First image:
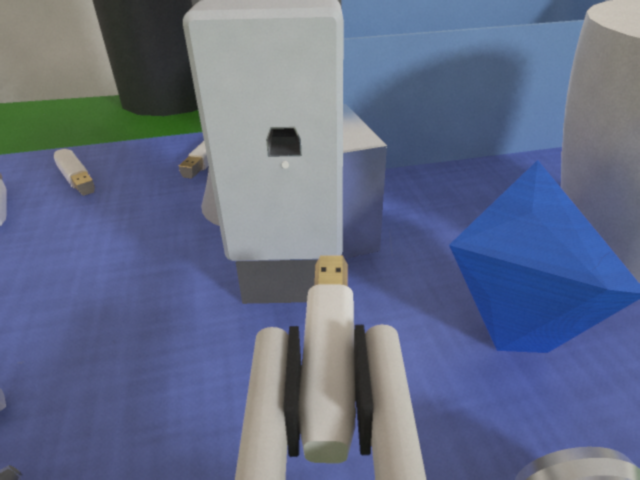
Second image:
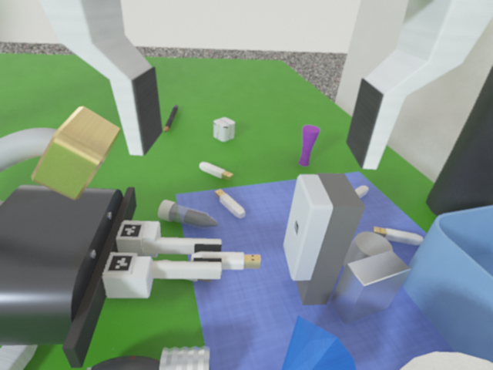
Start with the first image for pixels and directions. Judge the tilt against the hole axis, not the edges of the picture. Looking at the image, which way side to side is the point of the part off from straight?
Right
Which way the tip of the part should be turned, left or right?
It should be turned to the left.
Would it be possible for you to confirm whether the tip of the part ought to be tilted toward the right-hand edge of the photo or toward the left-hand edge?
It ought to be tilted toward the left-hand edge.
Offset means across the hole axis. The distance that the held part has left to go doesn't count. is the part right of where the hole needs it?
yes
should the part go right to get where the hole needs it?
no
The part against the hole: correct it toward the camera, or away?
toward the camera
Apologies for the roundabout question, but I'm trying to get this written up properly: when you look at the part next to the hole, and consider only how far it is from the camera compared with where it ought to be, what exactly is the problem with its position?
It's too far from the camera
